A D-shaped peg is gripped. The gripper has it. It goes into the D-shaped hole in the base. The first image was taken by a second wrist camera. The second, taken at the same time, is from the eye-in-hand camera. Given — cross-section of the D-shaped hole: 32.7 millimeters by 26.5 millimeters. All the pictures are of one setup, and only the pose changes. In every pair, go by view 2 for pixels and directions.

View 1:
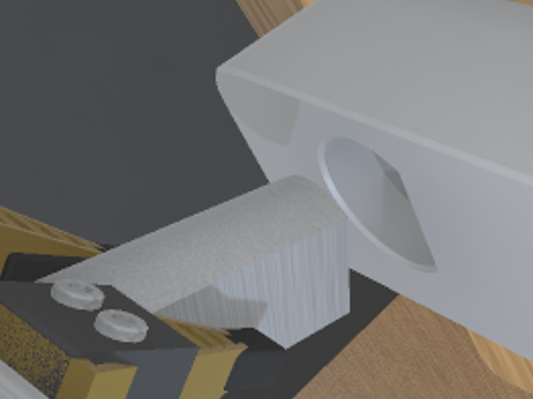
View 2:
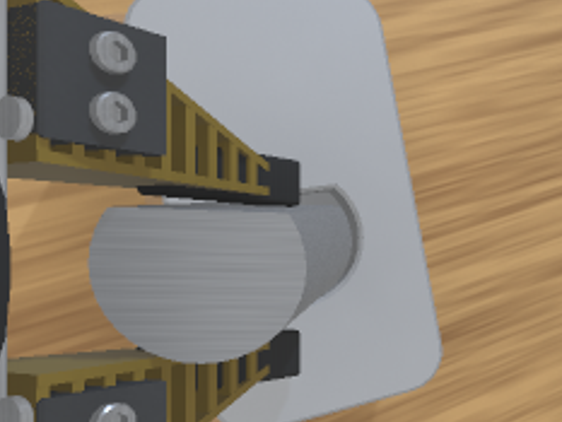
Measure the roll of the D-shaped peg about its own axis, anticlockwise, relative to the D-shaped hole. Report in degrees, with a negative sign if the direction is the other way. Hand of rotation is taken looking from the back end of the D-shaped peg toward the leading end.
-11
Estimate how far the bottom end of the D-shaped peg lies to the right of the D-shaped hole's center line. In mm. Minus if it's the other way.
-2.5
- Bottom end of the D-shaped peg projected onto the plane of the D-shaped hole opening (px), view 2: (277, 240)

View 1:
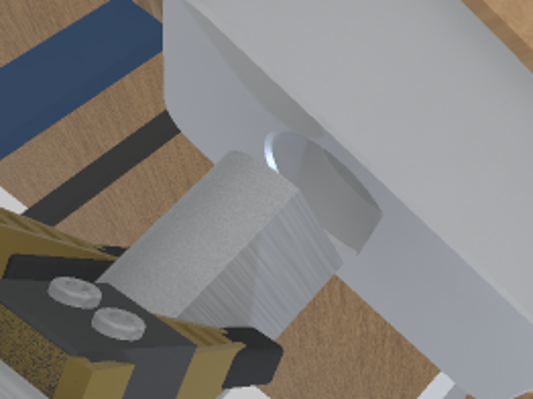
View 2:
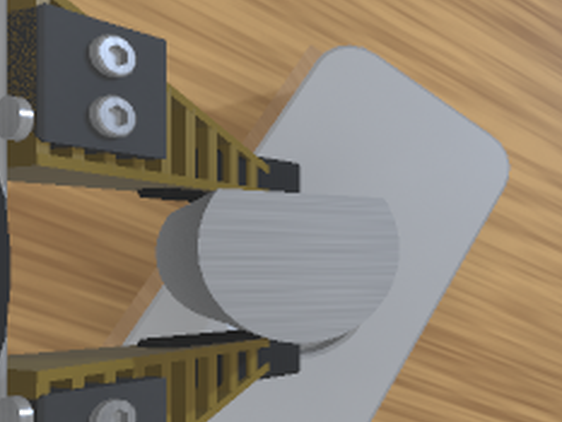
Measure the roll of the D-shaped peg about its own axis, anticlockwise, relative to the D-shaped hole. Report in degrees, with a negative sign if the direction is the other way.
+30
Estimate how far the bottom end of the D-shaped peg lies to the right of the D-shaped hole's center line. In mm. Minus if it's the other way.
-13.8
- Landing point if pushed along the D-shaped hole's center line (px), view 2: (232, 255)
